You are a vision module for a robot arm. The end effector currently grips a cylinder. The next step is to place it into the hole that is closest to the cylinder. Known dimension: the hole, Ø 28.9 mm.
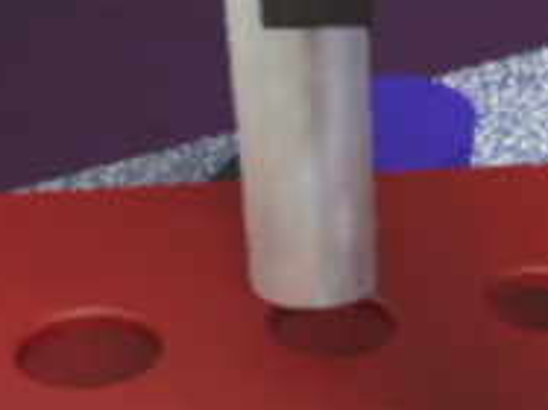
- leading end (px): [315, 281]
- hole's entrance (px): [334, 320]
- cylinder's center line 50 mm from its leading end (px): [301, 73]
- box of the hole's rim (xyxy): [271, 288, 395, 355]
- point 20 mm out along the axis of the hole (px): [332, 251]
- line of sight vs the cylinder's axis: 65°
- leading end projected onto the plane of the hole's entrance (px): [316, 325]
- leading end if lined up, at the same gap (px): [333, 277]
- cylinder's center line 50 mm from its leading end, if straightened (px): [309, 85]
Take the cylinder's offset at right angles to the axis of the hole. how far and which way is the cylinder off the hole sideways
4.1 mm left
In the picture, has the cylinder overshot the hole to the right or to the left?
It has overshot to the left.
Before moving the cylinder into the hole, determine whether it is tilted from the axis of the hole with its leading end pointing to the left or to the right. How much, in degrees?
right, 2°
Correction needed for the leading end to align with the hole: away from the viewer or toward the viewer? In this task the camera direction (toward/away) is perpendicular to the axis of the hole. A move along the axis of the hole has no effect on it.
away
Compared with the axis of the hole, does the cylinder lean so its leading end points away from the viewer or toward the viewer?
toward
